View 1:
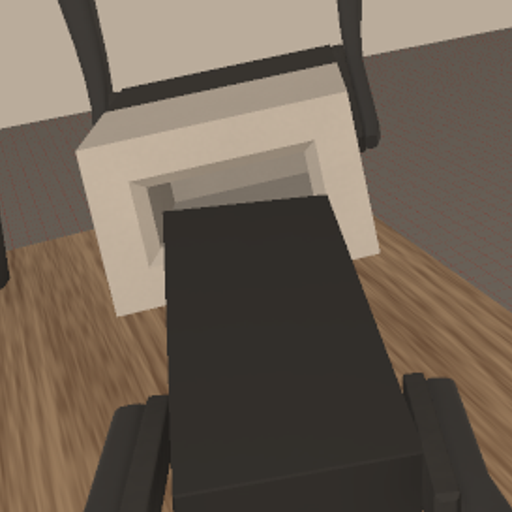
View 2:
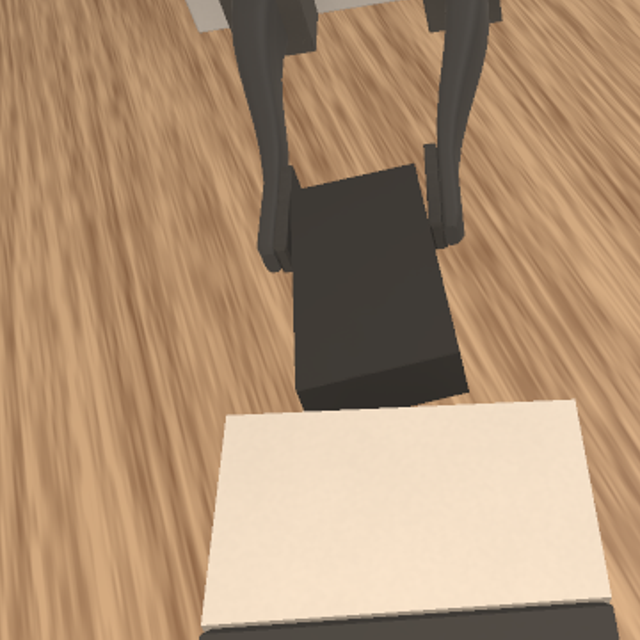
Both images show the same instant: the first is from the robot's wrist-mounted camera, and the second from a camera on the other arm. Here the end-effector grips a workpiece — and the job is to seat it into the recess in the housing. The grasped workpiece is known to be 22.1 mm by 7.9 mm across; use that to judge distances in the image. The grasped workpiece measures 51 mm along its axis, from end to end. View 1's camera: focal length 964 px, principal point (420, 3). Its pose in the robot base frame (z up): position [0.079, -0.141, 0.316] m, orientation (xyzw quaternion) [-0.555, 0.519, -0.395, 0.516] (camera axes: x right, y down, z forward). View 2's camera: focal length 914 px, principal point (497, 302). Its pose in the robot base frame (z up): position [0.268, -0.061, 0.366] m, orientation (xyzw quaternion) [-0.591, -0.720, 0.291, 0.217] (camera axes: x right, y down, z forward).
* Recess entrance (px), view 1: (232, 203)
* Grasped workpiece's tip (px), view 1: (247, 228)
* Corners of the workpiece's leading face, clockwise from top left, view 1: (162, 210), (326, 193), (327, 244), (165, 263)
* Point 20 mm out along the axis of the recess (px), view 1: (226, 253)
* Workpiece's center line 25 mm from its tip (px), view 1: (268, 336)
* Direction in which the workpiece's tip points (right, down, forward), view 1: [-0.26, -0.27, 0.93]
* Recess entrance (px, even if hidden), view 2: (406, 466)
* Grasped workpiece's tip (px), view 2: (384, 392)
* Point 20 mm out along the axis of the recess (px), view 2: (401, 343)
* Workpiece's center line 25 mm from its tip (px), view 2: (369, 282)
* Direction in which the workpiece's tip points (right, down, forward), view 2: [0.19, 0.61, -0.77]
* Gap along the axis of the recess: 11.8 mm
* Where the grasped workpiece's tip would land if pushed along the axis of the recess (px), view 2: (386, 468)
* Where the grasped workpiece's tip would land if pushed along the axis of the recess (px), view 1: (249, 200)
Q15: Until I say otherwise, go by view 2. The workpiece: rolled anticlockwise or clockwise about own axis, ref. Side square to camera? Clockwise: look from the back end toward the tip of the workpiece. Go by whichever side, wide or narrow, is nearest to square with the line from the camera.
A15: Clockwise
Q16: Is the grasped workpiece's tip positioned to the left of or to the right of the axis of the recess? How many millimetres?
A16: 2.5 mm left
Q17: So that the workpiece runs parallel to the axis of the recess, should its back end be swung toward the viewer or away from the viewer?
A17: Toward
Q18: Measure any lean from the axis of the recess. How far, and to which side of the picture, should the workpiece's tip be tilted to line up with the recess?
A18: 5° to the left
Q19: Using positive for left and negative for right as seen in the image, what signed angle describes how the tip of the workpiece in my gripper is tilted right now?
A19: -5°
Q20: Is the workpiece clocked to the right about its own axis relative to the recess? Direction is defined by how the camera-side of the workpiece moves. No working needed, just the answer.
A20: No
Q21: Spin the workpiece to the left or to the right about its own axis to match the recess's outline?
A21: Right
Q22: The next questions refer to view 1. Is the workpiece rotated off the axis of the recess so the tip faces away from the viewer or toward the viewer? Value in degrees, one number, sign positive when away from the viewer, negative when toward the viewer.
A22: -8
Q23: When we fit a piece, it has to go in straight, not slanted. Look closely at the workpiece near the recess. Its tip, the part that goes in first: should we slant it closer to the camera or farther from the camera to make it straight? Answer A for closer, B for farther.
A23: B
